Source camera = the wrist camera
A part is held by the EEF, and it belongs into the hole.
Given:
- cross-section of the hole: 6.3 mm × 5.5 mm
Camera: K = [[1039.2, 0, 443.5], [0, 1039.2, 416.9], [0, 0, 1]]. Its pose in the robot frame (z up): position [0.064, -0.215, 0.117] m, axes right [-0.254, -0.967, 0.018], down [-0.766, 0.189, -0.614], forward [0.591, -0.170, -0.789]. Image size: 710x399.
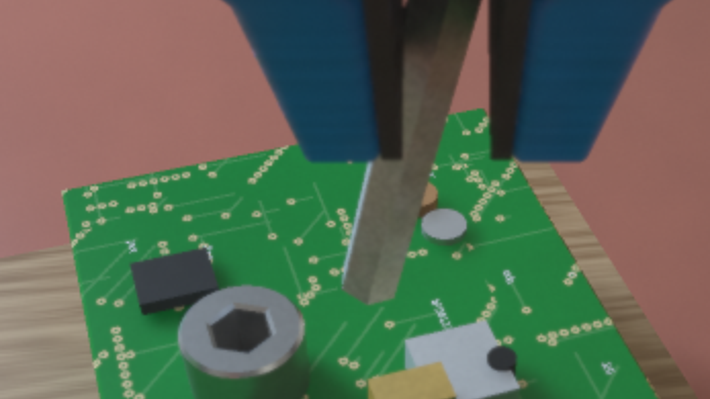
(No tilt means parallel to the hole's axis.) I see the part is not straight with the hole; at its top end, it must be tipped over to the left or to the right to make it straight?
It must be tipped to the left.
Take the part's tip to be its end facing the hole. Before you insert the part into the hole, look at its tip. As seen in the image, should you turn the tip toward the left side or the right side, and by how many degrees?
The right side, 12 degrees
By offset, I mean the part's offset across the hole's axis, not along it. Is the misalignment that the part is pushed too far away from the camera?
No
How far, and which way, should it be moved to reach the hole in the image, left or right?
12 mm left
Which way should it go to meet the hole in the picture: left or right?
Left
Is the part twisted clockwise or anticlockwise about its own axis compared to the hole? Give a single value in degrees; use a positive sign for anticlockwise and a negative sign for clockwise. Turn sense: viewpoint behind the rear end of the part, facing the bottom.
-19
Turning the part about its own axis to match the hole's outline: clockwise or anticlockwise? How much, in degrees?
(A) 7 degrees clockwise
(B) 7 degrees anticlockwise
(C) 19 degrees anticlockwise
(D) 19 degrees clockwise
C
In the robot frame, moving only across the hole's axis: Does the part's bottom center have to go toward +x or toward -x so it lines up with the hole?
+x
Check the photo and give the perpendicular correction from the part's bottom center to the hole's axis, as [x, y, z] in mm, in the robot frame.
[4.3, 12.1, 0.0]
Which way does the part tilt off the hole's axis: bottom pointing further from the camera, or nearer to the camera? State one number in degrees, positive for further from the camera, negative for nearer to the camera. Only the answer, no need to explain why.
3
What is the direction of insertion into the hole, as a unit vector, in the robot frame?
[0.00, 0.00, -1.00]
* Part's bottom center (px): (368, 285)
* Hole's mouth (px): (240, 327)
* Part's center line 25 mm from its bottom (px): (428, 54)
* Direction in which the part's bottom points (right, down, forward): [-0.24, 0.58, 0.78]
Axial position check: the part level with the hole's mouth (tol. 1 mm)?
No
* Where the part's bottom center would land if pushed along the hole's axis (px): (370, 337)
